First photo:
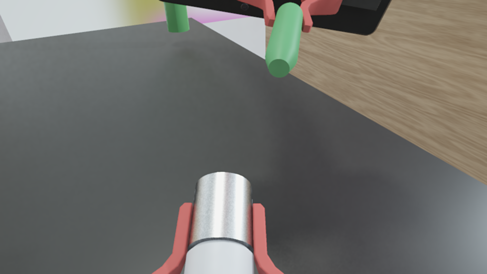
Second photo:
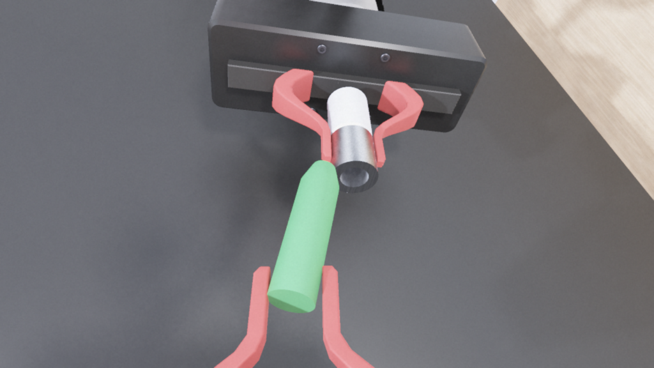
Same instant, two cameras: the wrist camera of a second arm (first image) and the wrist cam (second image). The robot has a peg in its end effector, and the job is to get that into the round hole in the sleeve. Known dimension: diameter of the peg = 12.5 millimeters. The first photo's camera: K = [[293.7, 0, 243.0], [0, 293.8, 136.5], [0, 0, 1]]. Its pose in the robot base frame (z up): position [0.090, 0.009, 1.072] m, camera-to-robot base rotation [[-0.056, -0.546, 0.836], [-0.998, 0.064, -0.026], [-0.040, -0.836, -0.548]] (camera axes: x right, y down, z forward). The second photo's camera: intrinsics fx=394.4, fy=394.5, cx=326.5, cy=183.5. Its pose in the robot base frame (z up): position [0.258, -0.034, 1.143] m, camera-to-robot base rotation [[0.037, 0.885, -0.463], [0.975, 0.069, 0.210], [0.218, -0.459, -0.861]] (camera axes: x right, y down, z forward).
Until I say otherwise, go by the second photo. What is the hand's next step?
Tilt the peg's tail end 11.3° right, pivoting on its tip. Shift the peg 11.4 mm right and 38.0 mm farther from the camera. Then push it straight in.
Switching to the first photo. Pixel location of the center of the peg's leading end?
(278, 68)
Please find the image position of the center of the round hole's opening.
(223, 188)
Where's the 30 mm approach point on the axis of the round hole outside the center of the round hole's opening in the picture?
(226, 132)
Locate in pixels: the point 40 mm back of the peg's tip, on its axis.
(288, 22)
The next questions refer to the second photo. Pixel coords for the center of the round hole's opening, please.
(354, 177)
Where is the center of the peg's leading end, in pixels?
(323, 168)
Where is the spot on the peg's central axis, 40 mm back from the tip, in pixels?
(297, 276)
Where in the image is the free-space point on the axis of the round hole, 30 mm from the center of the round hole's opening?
(359, 232)
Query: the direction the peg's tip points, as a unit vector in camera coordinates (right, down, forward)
[0.17, -0.73, 0.66]
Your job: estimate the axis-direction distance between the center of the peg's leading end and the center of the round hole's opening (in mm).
30.0 mm
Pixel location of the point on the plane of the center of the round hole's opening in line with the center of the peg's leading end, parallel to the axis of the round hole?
(322, 112)
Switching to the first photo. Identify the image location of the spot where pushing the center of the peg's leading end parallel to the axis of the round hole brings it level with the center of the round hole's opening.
(287, 126)
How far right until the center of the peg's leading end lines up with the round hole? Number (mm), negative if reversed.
-21.8
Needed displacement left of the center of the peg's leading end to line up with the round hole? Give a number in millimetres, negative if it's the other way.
+21.8
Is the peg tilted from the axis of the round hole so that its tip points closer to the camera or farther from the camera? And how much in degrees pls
closer, 2.5°
